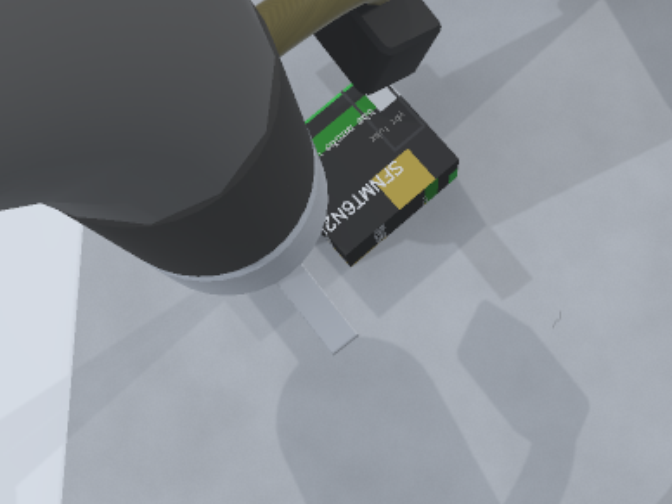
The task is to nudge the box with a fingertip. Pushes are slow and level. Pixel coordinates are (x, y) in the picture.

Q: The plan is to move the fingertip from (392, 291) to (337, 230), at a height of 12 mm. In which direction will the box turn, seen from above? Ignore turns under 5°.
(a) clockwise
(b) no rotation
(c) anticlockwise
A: a
